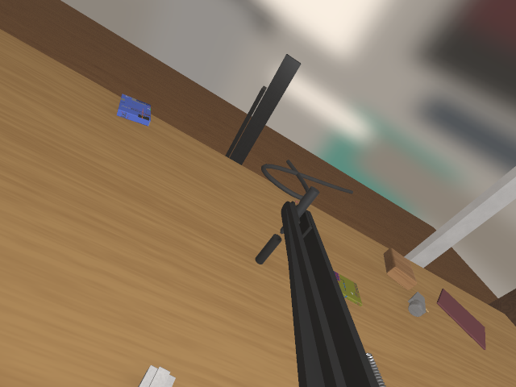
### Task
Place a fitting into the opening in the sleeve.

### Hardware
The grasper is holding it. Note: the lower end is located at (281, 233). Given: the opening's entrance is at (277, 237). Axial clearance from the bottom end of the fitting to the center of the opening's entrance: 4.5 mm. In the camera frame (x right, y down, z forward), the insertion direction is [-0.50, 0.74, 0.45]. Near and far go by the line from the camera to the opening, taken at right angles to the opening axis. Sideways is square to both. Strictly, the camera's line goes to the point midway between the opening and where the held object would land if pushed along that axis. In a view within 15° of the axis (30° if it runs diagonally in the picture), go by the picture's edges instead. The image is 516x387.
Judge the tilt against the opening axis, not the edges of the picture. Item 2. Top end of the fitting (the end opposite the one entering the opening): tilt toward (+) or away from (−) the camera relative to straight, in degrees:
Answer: -3°
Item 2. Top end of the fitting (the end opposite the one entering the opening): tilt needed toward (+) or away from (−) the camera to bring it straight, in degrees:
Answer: 3°
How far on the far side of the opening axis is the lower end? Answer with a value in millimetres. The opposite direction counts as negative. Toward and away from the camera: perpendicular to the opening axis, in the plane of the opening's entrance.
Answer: 1.1
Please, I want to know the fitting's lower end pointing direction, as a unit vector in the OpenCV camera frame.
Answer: [-0.51, 0.76, 0.40]
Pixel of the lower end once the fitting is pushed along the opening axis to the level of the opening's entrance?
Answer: (277, 237)
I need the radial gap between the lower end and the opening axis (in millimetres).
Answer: 1.1 mm
